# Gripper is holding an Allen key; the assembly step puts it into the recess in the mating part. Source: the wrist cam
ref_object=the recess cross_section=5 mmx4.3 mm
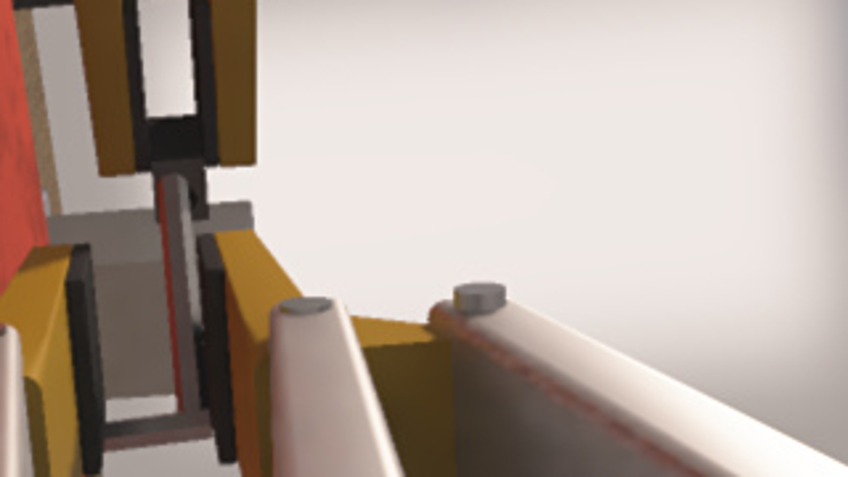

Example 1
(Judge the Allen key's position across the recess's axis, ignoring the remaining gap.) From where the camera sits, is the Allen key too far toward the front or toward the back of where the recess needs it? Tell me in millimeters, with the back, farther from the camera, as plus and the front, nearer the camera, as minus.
-4.9 mm

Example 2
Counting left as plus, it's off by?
1.0 mm

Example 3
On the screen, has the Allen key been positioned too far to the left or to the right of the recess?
It has been positioned too far to the left.

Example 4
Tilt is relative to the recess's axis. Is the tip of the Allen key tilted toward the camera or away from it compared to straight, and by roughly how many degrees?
Toward the camera, 31°
